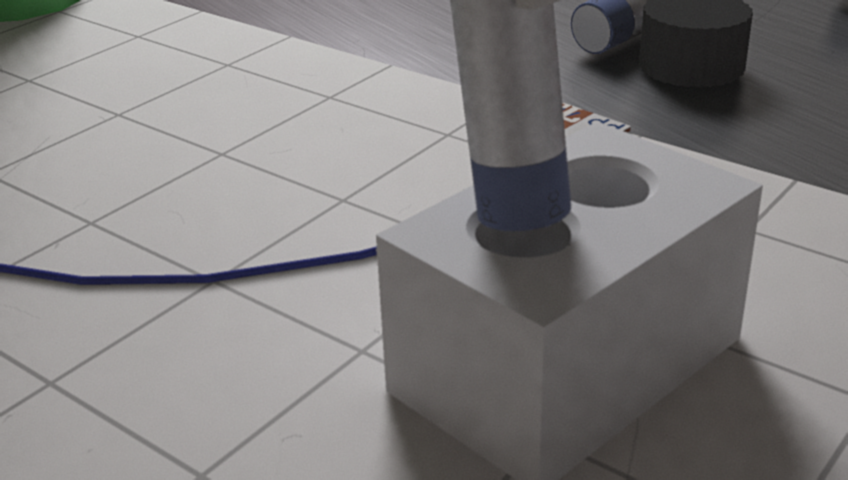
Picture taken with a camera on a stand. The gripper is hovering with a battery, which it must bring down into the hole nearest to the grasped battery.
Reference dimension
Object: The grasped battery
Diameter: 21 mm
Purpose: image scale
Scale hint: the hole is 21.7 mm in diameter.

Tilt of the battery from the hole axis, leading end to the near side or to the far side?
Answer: near side
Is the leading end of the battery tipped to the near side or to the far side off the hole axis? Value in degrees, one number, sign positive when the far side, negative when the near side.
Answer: -8
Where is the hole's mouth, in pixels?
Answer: (523, 226)
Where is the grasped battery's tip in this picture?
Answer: (524, 212)
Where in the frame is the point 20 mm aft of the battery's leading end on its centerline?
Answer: (515, 127)
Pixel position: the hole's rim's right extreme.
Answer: (571, 227)
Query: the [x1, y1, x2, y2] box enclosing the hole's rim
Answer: [475, 202, 571, 252]
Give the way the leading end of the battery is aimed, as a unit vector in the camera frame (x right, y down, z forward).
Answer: [0.14, 0.91, 0.40]
